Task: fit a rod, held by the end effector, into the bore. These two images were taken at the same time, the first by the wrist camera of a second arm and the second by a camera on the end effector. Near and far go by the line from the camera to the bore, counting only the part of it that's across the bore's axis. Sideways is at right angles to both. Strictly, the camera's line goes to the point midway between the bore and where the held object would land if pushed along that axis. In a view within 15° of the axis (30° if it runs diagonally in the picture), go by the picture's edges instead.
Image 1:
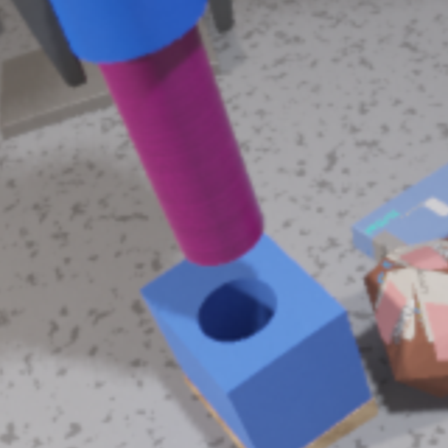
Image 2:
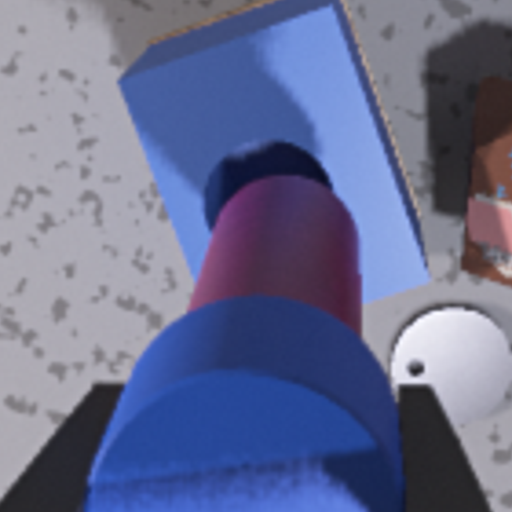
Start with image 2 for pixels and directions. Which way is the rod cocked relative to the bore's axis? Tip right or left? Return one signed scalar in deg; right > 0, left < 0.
0
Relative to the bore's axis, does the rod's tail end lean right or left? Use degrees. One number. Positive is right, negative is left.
0
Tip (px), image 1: (224,238)
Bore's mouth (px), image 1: (236,309)
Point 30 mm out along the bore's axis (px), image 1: (206,238)
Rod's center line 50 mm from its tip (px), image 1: (166,92)
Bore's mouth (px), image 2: (269,204)
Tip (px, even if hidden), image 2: (286,243)
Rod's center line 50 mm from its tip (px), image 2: (269,358)
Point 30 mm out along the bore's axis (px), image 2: (259,254)
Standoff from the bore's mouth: 27.0 mm
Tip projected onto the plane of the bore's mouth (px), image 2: (293,200)
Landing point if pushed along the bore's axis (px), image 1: (250,302)
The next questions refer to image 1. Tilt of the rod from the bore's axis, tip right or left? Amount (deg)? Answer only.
0 degrees
